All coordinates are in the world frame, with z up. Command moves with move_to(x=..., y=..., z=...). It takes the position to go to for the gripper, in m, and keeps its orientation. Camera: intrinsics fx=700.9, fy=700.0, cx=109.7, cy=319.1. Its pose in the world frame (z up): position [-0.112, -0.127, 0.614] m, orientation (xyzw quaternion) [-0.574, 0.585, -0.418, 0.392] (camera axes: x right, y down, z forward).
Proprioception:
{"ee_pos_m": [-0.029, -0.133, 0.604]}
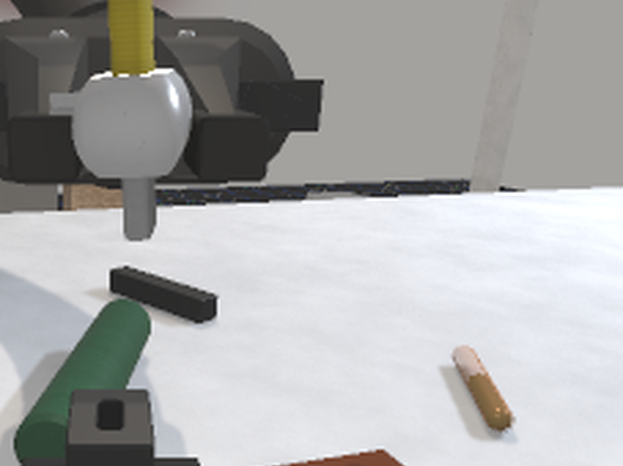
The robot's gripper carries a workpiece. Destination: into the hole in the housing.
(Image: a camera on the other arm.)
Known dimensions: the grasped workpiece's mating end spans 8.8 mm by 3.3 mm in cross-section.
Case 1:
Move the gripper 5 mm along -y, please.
move_to(x=-0.029, y=-0.138, z=0.604)
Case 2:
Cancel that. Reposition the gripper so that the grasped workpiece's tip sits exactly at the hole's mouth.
move_to(x=-0.029, y=-0.130, z=0.578)
